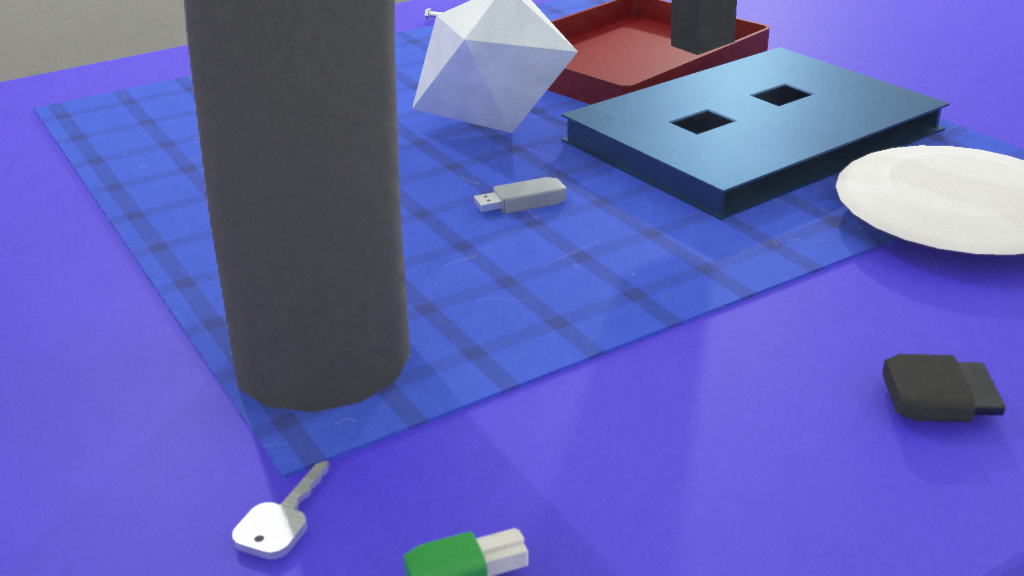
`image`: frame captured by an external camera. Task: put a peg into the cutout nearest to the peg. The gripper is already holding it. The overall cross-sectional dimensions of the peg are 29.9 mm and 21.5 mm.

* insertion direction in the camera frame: [0.02, 0.86, 0.51]
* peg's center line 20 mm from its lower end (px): (704, 9)
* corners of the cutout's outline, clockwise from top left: (669, 122), (707, 109), (735, 120), (697, 133)
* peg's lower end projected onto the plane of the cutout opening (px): (697, 116)
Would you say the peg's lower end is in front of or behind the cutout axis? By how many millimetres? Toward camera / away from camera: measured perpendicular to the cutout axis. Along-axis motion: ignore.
behind, 6.5 mm
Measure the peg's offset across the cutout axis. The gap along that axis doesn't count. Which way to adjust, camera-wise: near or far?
Near.
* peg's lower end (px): (702, 43)
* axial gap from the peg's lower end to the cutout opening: 44.9 mm
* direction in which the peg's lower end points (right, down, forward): [0.06, 0.84, 0.54]
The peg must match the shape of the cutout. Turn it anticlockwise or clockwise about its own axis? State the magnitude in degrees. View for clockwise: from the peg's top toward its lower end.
clockwise, 1°
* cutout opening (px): (702, 121)
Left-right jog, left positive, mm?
-3.0 mm
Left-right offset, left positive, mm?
3.0 mm
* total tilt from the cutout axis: 2°
